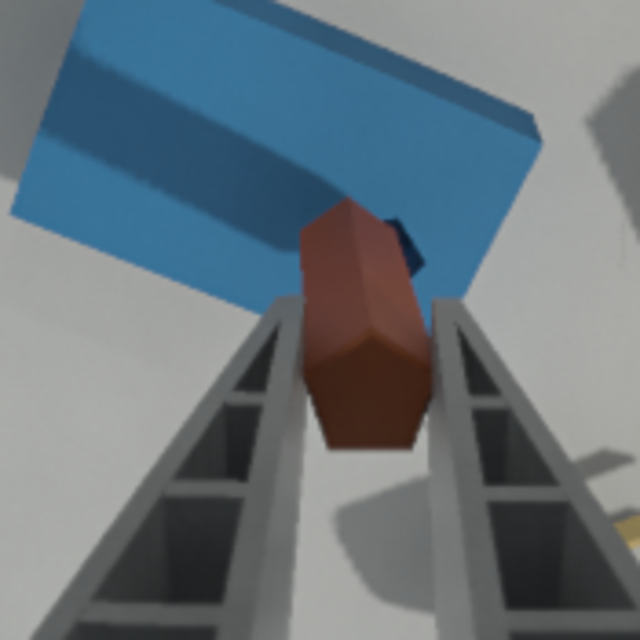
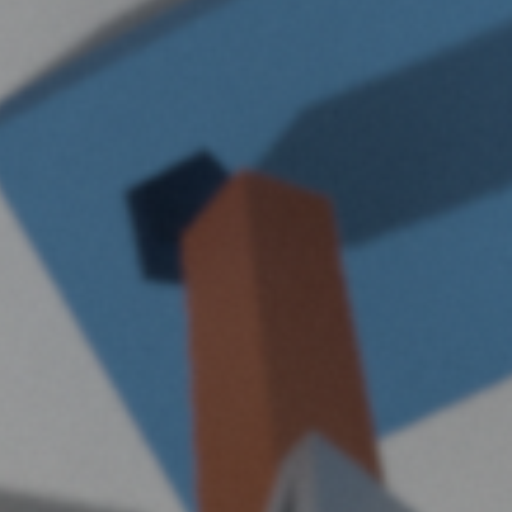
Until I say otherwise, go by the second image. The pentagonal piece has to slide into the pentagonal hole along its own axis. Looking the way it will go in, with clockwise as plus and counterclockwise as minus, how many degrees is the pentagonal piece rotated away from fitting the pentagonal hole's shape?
-23.2°

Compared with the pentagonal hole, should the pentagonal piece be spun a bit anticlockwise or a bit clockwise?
clockwise

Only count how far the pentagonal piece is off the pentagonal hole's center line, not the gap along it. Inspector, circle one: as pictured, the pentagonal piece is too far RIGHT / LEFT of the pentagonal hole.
Right

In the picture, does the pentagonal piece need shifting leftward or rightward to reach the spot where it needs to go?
It needs shifting leftward.

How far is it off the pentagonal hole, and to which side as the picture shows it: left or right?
5.9 mm to the right

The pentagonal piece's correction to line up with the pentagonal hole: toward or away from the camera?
Away

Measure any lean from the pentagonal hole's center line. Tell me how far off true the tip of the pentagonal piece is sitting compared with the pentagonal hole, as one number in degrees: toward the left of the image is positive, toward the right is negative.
6.3°

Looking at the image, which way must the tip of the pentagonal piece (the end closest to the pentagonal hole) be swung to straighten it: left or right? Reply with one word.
right

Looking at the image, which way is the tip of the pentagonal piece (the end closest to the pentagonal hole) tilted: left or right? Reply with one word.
left

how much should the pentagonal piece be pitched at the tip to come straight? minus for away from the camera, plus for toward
-7.4°

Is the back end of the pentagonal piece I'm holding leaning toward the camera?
No.

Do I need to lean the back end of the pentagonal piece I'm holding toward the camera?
Yes.
